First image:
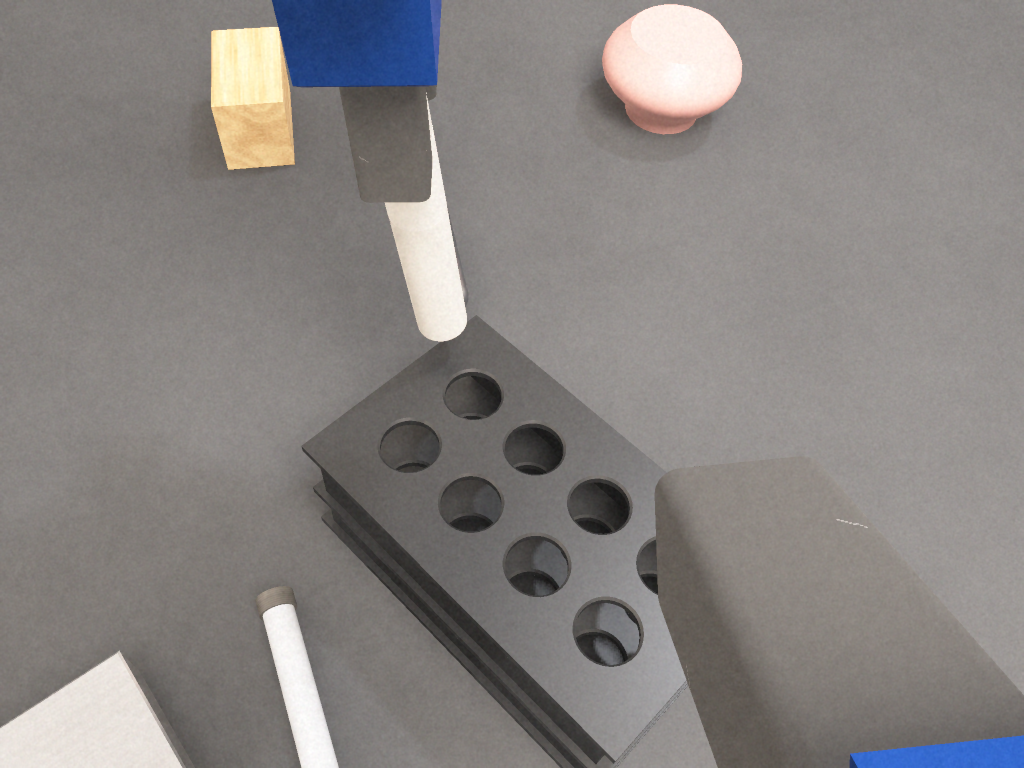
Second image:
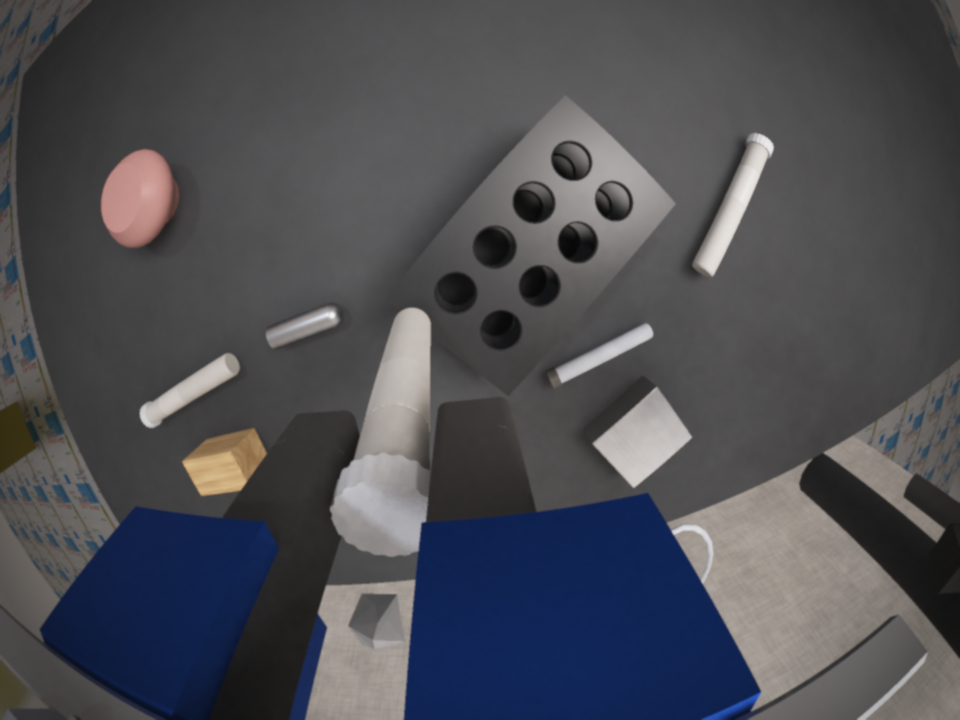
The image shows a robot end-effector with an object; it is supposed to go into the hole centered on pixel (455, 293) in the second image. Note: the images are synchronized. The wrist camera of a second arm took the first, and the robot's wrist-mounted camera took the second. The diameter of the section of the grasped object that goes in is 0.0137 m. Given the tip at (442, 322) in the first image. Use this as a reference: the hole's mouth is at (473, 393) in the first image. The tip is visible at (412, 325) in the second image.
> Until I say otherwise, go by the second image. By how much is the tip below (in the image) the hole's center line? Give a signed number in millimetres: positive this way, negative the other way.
10.3
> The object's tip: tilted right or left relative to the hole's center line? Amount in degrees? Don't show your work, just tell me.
left, 4°
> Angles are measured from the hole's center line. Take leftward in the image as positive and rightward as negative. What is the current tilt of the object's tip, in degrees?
4°
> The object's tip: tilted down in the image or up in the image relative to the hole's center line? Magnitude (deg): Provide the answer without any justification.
up, 6°
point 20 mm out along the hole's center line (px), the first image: (474, 351)
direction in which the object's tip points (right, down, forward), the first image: [0.06, 0.50, 0.86]
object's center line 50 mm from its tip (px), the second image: (402, 387)
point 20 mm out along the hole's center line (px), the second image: (454, 300)
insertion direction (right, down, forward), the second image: [-0.04, -0.28, 0.96]
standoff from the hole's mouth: 9.9 mm
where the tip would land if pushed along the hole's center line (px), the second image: (415, 319)
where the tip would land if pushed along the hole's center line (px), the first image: (443, 343)
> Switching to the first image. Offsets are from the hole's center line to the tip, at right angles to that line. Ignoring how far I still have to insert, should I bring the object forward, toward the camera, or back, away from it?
I should bring it forward.
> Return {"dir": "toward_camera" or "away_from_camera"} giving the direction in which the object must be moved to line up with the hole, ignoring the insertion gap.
{"dir": "toward_camera"}
